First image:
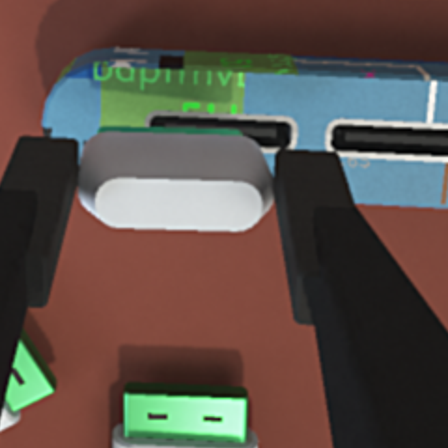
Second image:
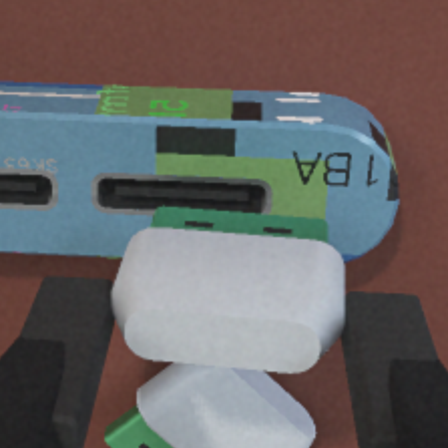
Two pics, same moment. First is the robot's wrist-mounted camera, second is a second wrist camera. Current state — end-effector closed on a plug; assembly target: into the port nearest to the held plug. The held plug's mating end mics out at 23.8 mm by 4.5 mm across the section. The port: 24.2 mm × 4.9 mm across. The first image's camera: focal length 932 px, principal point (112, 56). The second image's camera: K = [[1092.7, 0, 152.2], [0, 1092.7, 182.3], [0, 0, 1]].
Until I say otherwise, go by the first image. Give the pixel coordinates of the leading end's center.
(169, 140)
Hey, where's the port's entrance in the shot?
(220, 131)
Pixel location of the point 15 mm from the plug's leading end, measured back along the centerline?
(173, 172)
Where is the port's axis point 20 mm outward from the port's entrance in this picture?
(224, 172)
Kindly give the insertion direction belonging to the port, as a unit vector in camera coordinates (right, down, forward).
[0.08, -0.23, 0.97]
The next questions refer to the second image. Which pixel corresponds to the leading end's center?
(240, 225)
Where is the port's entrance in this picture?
(181, 196)
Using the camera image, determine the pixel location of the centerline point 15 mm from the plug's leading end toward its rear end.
(230, 284)
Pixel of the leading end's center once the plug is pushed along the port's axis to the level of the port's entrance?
(241, 201)
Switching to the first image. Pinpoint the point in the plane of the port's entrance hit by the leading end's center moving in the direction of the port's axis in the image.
(170, 127)
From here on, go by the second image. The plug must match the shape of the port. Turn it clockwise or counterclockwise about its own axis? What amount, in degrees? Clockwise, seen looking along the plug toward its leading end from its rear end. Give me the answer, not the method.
0°
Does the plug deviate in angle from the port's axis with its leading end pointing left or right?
right
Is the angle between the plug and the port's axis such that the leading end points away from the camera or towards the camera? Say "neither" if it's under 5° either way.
neither
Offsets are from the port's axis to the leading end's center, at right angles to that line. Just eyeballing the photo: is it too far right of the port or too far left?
It's too far right.
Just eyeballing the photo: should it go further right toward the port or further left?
It should go further left.
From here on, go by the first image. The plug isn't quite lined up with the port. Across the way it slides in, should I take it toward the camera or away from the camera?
away
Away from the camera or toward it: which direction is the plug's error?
Toward the camera.
